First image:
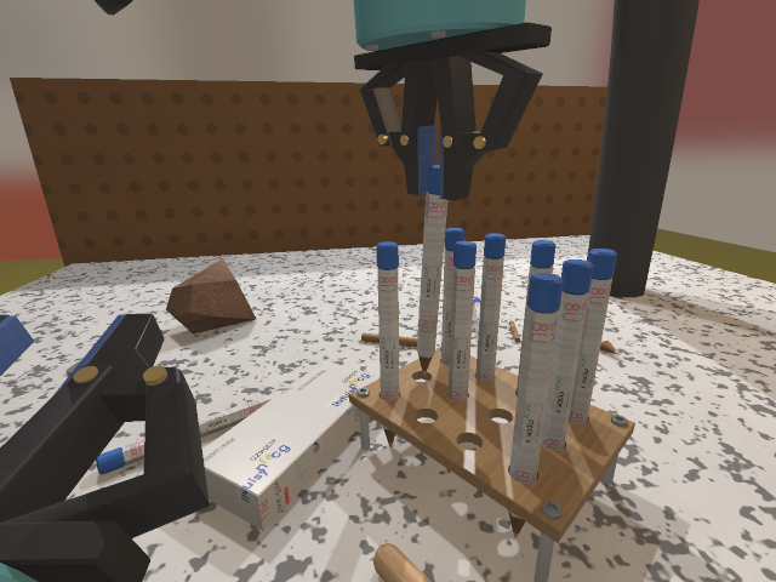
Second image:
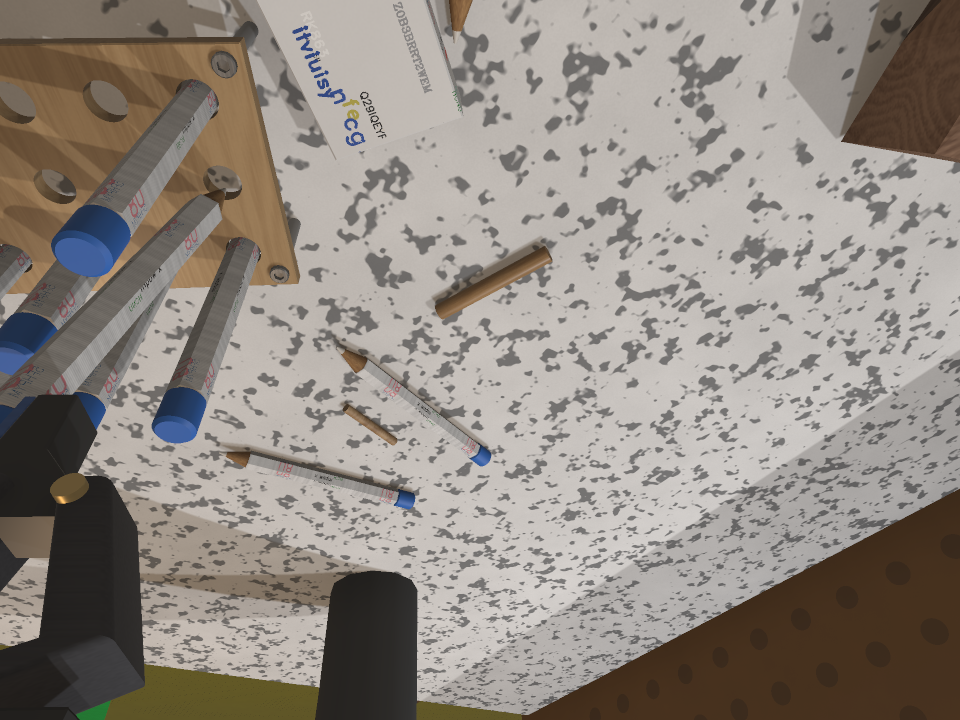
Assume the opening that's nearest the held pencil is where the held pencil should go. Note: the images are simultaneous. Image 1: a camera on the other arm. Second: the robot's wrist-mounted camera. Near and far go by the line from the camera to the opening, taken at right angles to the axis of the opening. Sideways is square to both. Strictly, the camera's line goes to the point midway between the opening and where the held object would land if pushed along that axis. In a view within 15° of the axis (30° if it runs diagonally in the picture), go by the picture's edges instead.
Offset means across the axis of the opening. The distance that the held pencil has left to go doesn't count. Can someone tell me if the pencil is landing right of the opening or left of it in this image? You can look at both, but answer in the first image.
It's landing right of it.
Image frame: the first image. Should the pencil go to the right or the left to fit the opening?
It should go to the left.
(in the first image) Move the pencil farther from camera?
No
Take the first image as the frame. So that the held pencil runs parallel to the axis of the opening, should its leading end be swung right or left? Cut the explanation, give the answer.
Right
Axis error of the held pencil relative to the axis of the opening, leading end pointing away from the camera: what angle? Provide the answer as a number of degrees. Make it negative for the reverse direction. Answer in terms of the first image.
8
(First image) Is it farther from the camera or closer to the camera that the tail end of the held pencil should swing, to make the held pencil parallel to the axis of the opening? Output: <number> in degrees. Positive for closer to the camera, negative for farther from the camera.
-8
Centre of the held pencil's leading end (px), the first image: (424, 374)
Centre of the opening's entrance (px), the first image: (421, 376)
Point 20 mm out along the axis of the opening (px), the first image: (422, 345)
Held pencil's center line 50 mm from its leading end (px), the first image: (429, 299)
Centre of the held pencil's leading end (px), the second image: (224, 189)
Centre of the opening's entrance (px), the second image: (222, 183)
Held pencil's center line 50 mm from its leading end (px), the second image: (152, 267)
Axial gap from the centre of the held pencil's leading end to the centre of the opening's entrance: 0.2 mm
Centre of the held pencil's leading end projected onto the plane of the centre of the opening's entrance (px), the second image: (224, 189)
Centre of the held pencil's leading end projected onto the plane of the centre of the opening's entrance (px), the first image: (424, 374)
